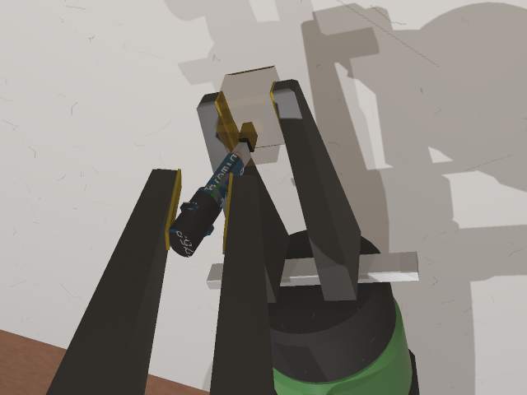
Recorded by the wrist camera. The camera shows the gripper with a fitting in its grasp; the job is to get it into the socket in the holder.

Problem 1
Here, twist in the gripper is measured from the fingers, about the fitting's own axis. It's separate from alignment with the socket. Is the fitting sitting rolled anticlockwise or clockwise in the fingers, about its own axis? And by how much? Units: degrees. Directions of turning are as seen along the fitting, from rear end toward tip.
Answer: anticlockwise, 21 deg

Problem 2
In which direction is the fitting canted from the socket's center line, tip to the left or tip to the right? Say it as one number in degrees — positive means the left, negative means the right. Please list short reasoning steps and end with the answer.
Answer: Tip at [245, 149]
30 mm back along its center line: [203, 209]
If it were straight, that would be at [227, 220]
The difference has a component of 25.7 px to the left
At about 3.52 px/mm, that's 25.7 / 3.52 = 7.3 mm
Its rear end leans asin(7.3 / 30) = 14° that way, so its tip points to the right
Final answer: -14

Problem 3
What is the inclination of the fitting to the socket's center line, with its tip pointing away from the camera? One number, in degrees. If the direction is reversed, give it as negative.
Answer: +2
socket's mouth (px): [246, 145]
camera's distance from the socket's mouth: 17.1 cm
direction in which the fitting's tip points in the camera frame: [0.37, -0.63, 0.68]
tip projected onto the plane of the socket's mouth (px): [246, 145]
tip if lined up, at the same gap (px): [245, 149]
